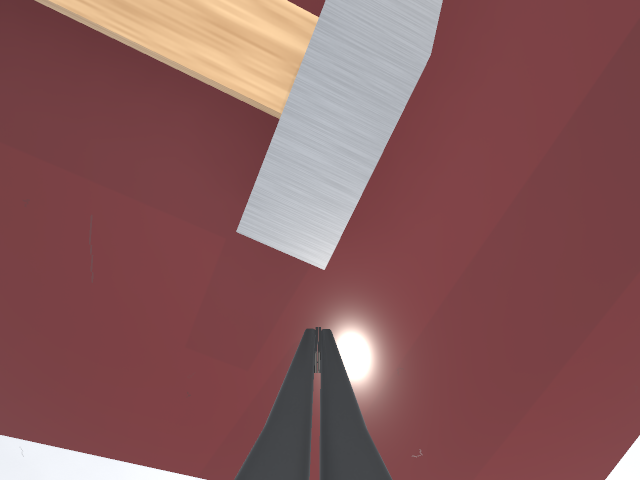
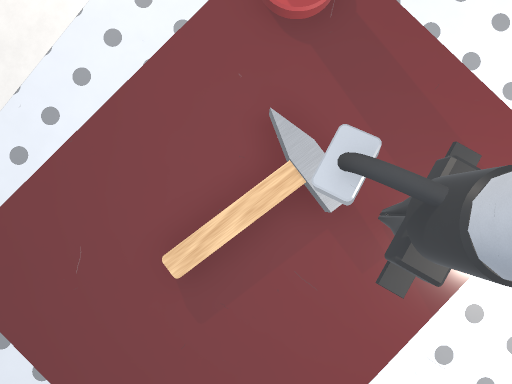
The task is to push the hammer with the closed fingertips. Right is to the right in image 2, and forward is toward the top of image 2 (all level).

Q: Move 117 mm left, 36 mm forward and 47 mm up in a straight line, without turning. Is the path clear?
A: No
